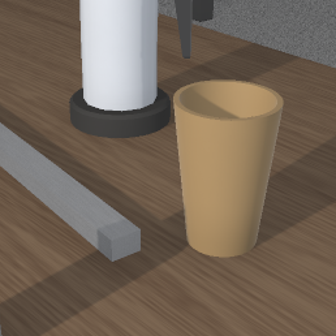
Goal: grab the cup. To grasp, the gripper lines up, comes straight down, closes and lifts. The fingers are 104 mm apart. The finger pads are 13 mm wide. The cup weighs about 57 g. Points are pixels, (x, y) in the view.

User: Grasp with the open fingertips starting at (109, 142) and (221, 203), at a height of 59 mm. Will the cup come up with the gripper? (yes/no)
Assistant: no
